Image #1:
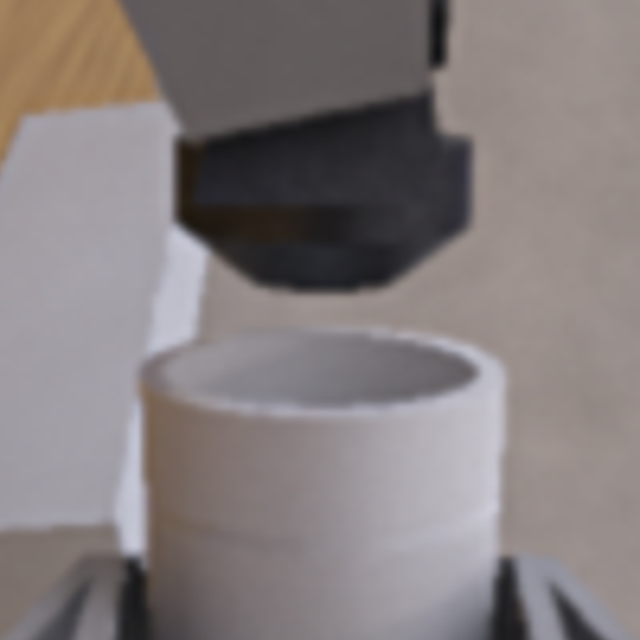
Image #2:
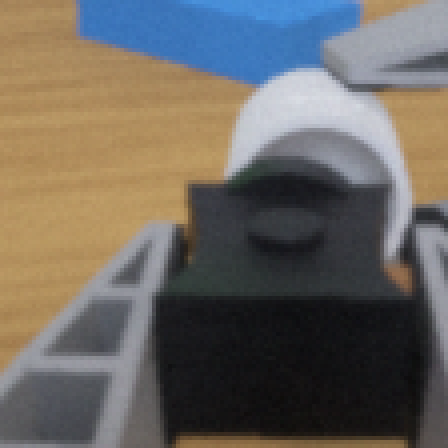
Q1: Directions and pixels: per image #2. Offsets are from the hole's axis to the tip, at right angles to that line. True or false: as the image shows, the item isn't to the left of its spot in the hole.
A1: False
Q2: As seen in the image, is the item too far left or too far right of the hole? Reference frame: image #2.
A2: Too far left
